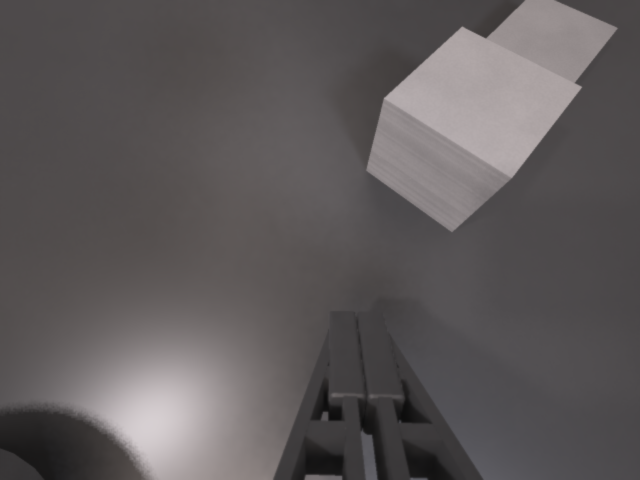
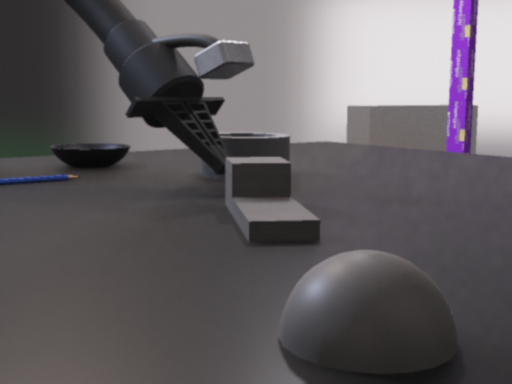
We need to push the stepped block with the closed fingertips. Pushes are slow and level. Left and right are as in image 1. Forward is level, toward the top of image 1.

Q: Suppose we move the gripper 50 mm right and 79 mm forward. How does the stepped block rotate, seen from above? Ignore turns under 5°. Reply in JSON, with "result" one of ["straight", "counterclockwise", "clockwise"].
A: {"result": "straight"}

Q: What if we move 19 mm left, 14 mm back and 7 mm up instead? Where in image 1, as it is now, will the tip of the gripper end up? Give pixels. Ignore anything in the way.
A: (288, 380)

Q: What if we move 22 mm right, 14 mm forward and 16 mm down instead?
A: (407, 294)
